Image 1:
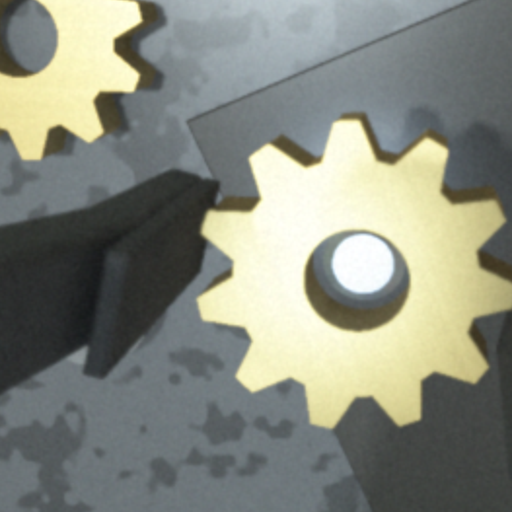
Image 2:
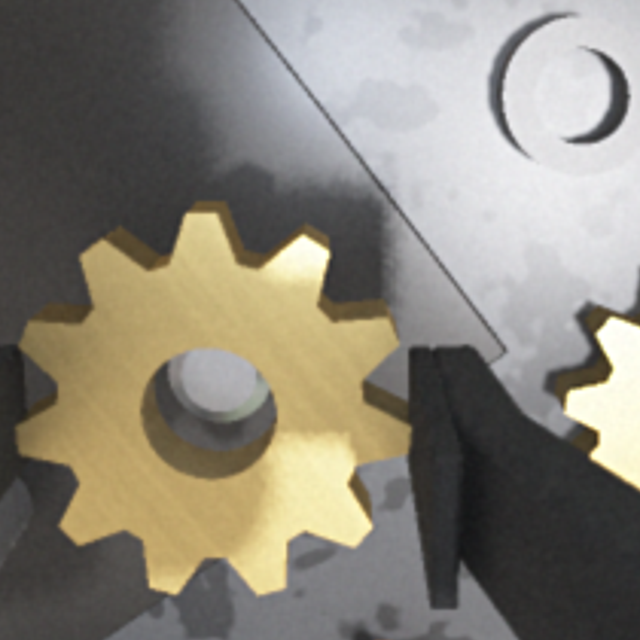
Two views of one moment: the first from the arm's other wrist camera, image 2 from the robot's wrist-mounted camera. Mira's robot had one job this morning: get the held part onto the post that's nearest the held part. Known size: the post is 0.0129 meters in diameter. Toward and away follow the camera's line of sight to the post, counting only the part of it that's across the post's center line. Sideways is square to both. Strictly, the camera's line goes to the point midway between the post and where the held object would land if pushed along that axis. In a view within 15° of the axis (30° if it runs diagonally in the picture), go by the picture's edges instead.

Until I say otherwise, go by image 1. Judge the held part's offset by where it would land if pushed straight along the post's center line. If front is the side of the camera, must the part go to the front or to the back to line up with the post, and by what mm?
To the back, 1.2 mm.
